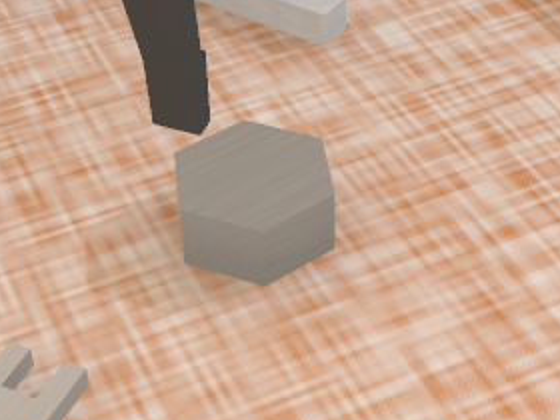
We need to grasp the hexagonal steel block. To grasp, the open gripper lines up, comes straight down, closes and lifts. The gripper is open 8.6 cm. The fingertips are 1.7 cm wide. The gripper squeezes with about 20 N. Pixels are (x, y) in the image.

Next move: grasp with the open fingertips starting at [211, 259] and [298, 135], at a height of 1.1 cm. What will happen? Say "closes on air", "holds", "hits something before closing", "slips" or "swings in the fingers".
holds
